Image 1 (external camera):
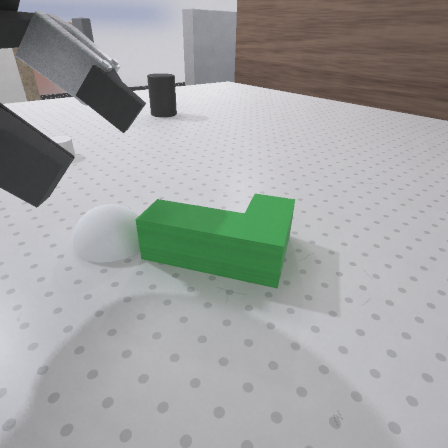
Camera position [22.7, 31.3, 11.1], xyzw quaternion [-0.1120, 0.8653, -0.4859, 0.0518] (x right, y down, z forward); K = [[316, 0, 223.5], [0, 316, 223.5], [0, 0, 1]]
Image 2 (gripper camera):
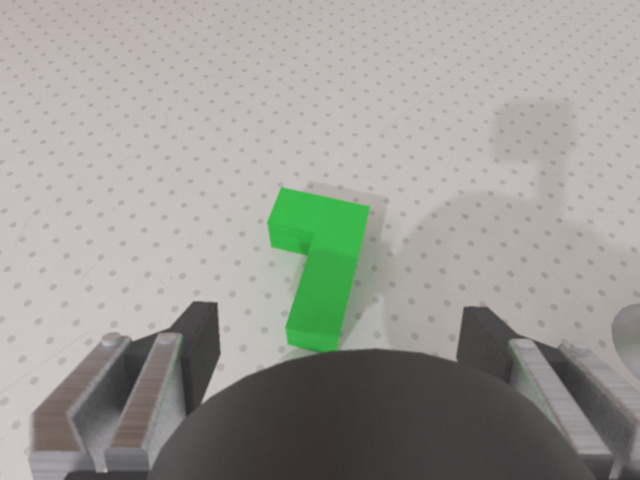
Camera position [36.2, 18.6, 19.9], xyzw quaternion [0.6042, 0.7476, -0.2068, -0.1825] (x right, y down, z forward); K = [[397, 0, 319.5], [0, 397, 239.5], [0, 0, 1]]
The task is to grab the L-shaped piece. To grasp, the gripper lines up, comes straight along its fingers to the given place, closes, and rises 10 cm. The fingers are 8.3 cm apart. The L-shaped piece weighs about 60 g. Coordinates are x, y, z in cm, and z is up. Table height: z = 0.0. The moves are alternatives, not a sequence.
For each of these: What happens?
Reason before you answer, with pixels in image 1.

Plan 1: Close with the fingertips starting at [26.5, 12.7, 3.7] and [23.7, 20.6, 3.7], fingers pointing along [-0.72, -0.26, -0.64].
Open fingertips: [236, 166] and [262, 241]
Their height above the table: 3.7 cm
Way in: clear.
Between the pads: nothing. They close 0.5 cm to the side of it.
Answer: The fingers miss it, and close on air.

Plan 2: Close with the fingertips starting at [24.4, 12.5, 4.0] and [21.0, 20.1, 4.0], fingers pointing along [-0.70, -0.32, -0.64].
Open fingertips: [269, 165] and [331, 240]
Their height above the table: 4.0 cm
Way in: clear.
Between the pads: nothing. They close 0.7 cm to the side of it.
Answer: The fingers miss it, and close on air.
